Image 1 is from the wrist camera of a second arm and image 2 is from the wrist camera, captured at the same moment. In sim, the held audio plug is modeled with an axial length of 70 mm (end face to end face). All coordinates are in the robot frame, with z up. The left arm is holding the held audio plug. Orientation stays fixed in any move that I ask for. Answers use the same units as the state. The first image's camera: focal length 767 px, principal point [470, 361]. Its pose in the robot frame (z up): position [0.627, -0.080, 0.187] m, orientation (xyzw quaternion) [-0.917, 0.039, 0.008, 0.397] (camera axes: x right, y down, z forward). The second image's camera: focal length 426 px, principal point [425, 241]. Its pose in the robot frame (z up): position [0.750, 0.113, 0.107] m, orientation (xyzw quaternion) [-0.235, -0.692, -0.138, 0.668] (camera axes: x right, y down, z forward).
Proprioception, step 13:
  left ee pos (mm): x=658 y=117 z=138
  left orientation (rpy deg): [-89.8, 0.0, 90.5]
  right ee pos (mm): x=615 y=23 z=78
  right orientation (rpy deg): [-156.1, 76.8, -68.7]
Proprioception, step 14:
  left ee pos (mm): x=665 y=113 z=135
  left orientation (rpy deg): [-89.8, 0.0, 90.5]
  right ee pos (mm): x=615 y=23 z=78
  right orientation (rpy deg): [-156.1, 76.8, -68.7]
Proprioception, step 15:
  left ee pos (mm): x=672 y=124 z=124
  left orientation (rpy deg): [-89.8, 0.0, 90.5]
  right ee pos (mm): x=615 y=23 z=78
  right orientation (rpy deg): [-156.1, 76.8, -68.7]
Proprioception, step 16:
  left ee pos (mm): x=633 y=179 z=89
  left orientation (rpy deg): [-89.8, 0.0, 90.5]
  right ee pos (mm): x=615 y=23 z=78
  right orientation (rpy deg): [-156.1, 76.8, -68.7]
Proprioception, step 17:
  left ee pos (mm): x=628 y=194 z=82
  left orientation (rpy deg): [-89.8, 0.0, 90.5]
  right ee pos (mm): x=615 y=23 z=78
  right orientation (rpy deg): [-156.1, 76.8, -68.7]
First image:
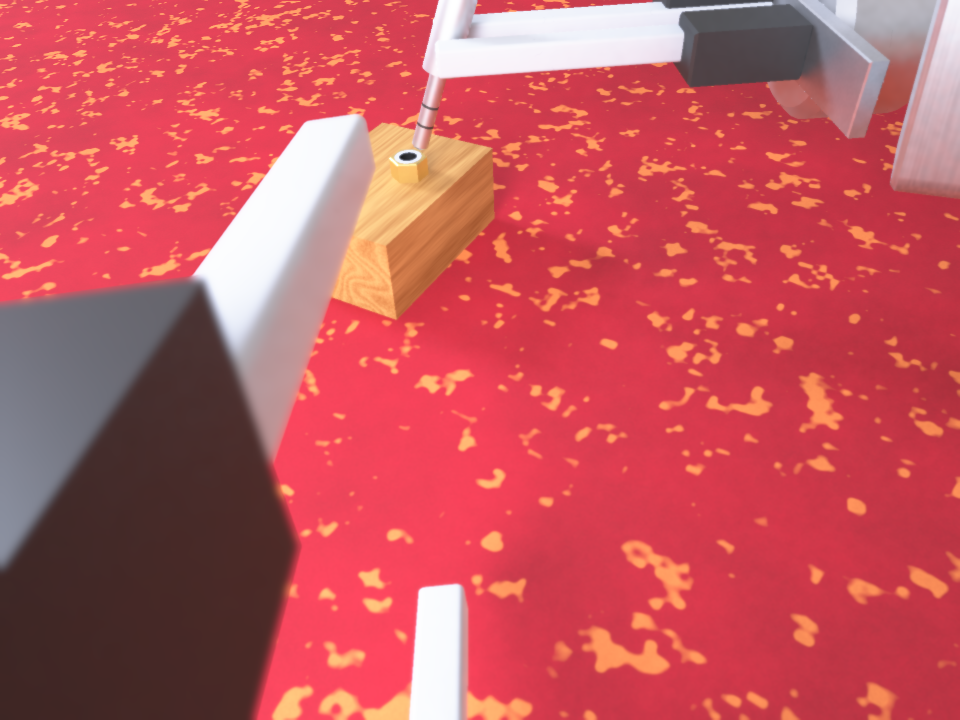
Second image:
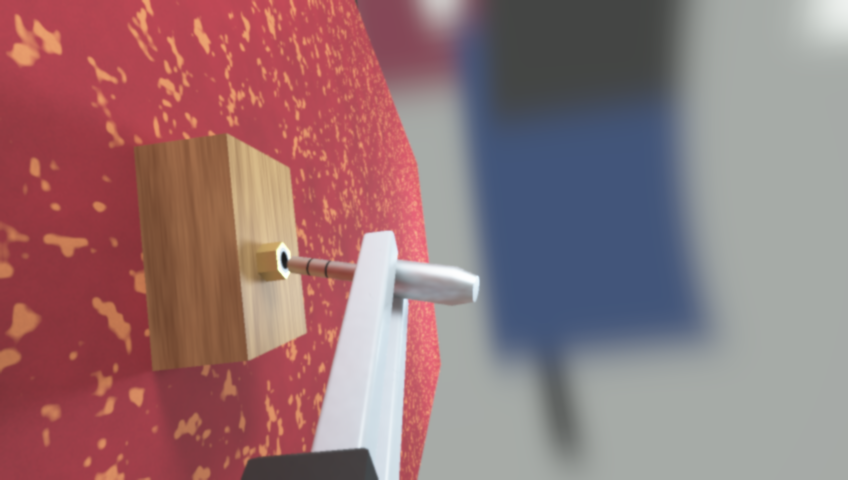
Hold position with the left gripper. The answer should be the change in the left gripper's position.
x=0 y=0 z=0
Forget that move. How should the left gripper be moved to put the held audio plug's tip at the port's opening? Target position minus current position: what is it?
x=-5 y=1 z=-4
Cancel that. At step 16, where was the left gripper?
x=633 y=179 z=89
